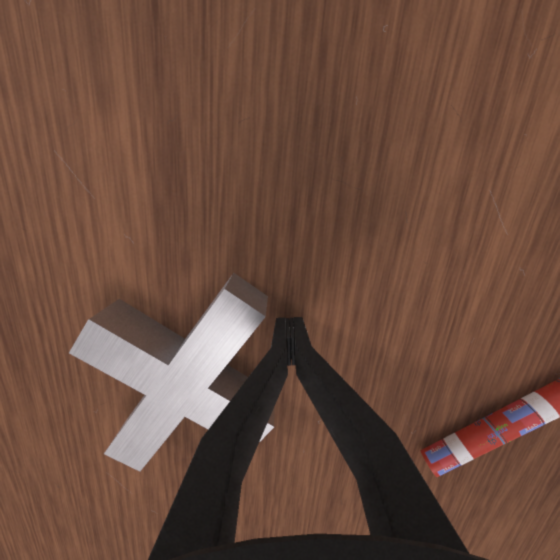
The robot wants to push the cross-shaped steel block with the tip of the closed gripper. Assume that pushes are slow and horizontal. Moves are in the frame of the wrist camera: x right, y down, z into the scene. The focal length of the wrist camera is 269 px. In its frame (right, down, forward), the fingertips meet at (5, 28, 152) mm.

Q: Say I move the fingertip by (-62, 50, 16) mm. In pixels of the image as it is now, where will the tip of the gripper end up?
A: (188, 405)

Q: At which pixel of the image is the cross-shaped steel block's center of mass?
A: (185, 375)

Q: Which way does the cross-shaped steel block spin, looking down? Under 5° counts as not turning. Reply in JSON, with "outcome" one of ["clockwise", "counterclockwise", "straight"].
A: {"outcome": "clockwise"}
